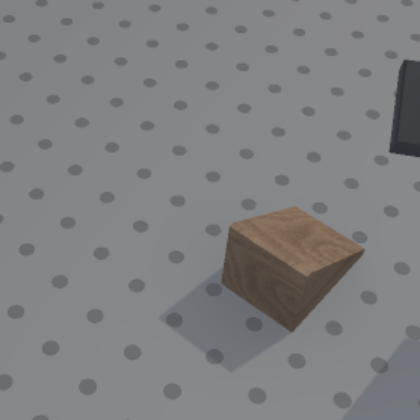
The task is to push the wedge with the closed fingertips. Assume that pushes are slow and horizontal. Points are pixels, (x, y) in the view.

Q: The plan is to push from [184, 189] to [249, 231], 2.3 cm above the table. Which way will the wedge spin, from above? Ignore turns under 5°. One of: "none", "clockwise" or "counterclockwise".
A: counterclockwise
